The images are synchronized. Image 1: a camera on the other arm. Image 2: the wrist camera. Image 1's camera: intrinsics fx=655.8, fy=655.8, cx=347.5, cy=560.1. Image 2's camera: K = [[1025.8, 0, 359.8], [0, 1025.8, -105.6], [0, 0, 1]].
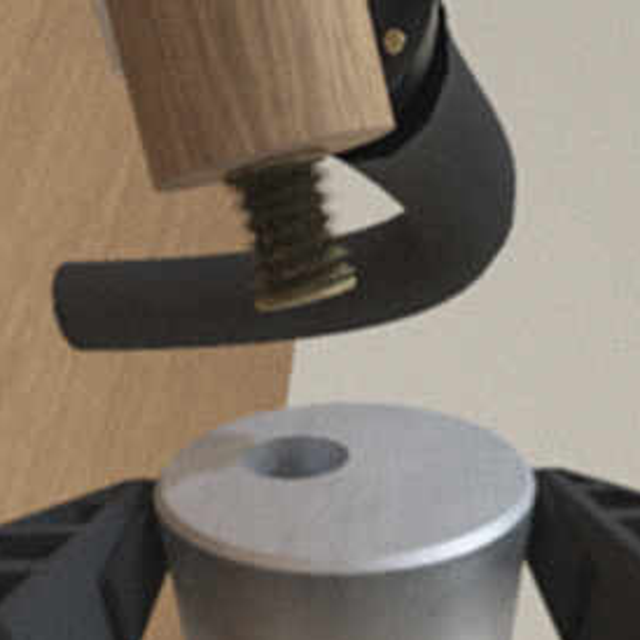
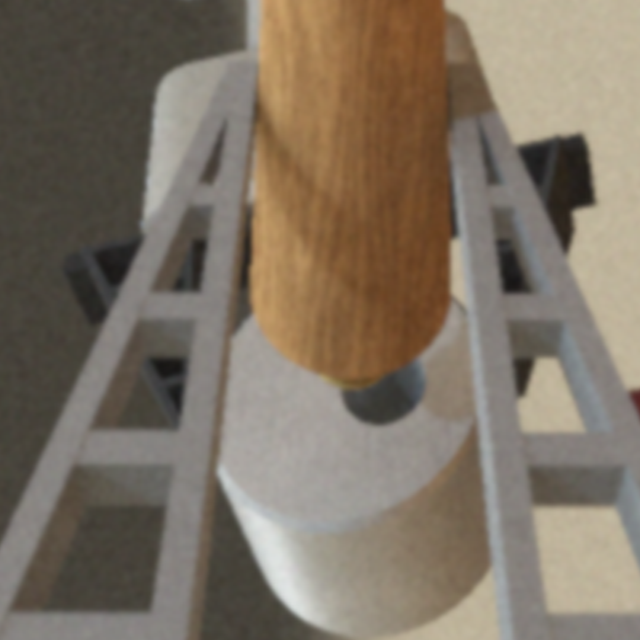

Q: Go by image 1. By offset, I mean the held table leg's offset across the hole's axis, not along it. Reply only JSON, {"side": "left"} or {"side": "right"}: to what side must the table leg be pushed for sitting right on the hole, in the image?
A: {"side": "left"}
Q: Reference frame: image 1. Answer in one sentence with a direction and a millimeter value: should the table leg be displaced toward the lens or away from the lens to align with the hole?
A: It should be displaced 8 mm toward the lens.
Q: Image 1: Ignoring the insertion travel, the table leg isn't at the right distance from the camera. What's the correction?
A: Bring it closer to the camera.
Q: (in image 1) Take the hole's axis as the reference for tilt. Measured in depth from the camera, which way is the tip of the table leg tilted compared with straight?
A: Toward the camera
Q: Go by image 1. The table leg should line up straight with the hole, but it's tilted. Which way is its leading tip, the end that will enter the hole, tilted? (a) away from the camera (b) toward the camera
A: b
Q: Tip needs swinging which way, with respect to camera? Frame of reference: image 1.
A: Away from the camera.
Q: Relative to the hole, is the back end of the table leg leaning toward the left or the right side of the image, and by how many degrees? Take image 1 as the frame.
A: Toward the left side, 11 degrees
